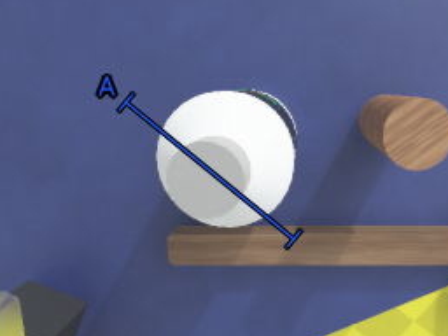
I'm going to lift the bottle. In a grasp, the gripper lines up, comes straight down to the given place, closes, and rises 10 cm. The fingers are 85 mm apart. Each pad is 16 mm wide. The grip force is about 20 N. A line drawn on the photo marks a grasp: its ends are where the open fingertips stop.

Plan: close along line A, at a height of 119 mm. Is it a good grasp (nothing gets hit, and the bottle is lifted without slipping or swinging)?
Yes.
